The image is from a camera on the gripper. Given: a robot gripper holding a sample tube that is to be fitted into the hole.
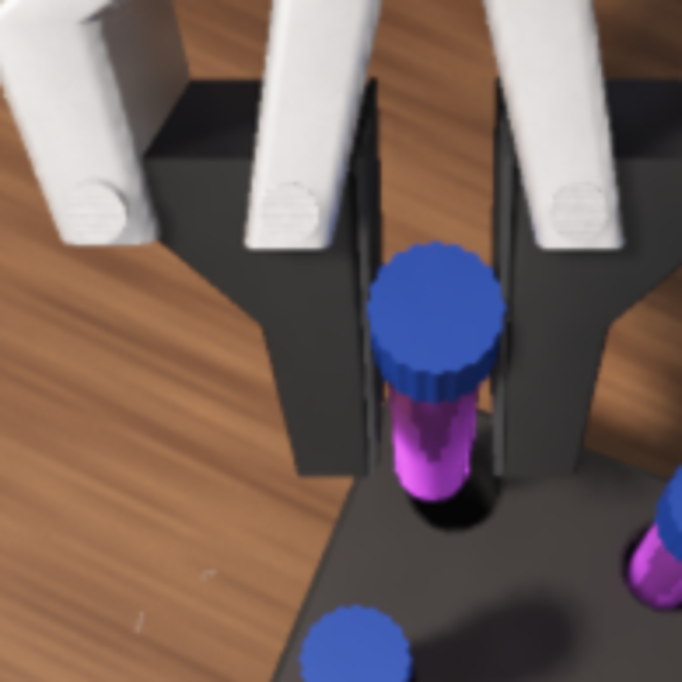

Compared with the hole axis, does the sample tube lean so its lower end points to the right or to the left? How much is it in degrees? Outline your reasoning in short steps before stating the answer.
Lower end at (432, 465)
50 mm back along its center line: (435, 319)
If it were straight, that would be at (429, 281)
The difference has a component of 7.2 px to the right
At about 11.61 px/mm, that's 7.2 / 11.61 = 0.6 mm
Its back end leans asin(0.6 / 50) = 1° that way, so its lower end points to the left
Answer: 1° left
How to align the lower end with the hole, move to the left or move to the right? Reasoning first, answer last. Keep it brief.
Lower end at (432, 465), hole at (455, 485)
Gap along the axis ≈ 5.8 mm
Pushed straight in, it lands at (433, 479)
Its miss has a component of 22.2 px to the left
Scale that way ≈ 7.57 px/mm
Offset = 22.2 / 7.57 = 2.9 mm
Answer: Right
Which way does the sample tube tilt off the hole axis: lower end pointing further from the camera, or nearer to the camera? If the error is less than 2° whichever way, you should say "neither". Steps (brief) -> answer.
Lower end at (432, 465)
50 mm back along its center line: (435, 319)
If it were straight, that would be at (429, 281)
The difference has a component of 37.2 px nearer to the camera
At about 10.88 px/mm, that's 37.2 / 10.88 = 3.4 mm
Its back end leans asin(3.4 / 50) = 4° that way, so its lower end points further from the camera
Answer: Further
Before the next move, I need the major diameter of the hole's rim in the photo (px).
91
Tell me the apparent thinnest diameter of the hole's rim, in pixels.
87
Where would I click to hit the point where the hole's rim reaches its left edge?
(409, 484)
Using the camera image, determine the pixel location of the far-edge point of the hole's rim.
(455, 442)
